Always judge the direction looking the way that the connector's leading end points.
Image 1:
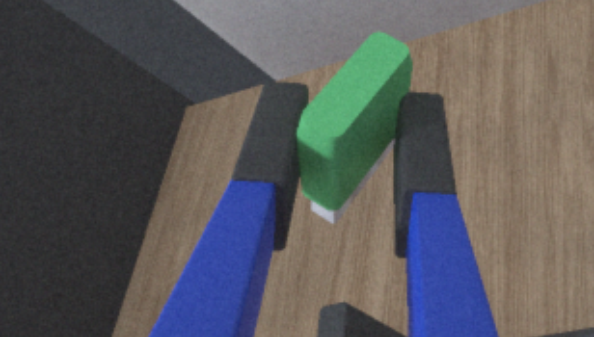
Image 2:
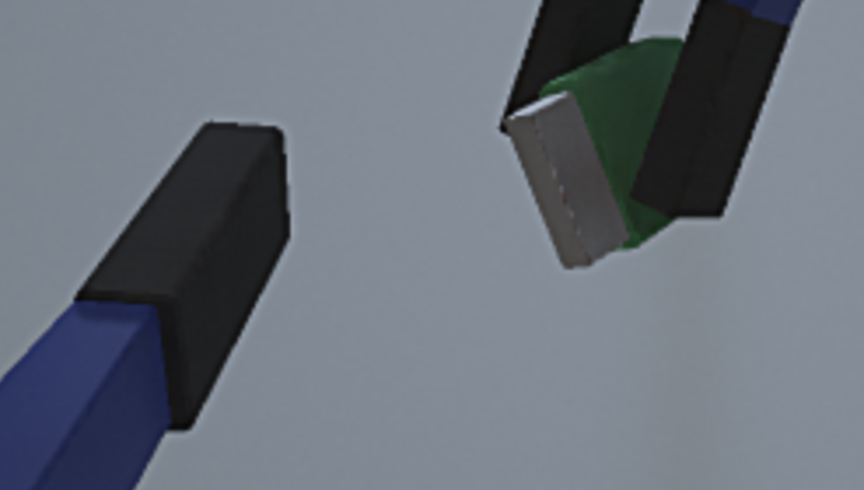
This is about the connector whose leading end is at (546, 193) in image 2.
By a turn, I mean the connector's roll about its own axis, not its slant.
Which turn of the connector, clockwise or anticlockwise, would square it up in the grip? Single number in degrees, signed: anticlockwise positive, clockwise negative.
31
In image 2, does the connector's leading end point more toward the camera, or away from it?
toward
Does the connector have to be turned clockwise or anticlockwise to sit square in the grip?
anticlockwise
